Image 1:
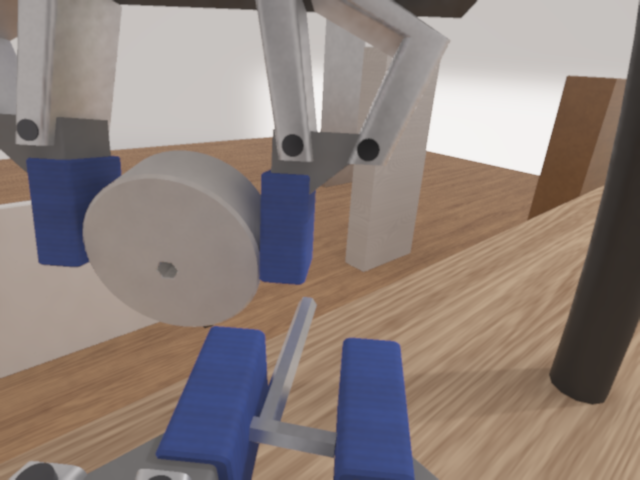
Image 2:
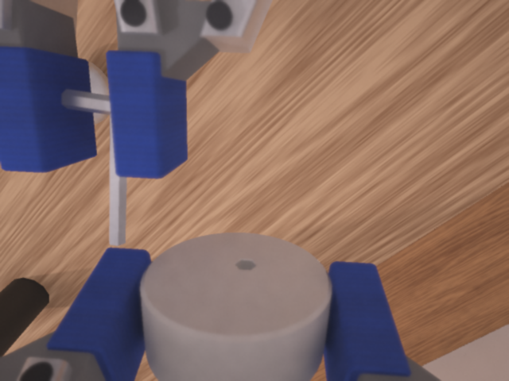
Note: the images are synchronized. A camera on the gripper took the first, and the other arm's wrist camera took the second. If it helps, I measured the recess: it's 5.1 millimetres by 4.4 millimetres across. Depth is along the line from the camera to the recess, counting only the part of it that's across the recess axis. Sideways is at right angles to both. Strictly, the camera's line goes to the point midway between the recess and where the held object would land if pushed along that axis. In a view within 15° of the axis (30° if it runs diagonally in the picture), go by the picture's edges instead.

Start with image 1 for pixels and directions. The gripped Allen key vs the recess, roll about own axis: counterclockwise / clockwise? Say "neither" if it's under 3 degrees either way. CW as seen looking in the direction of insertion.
neither

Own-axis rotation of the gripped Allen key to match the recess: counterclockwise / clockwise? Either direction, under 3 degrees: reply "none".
none
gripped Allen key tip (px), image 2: (117, 242)
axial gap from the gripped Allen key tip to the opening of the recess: 0.3 mm
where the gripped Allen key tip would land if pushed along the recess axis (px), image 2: (117, 243)
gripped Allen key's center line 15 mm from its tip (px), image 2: (118, 187)
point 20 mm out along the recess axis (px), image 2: (248, 182)
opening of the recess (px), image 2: (245, 264)
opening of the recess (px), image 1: (166, 270)
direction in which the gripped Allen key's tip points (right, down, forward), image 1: [0.19, -0.49, 0.85]
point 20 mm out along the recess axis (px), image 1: (124, 329)
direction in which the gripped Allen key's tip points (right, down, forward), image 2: [-0.14, 0.94, 0.31]

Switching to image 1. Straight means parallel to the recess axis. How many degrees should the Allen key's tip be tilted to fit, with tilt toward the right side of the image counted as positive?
-6°
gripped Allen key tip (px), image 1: (308, 302)
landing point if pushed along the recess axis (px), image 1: (308, 301)
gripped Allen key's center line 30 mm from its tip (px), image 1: (271, 410)

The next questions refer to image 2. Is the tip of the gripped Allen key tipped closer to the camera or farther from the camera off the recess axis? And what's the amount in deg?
farther, 2 degrees

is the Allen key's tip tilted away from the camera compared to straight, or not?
yes
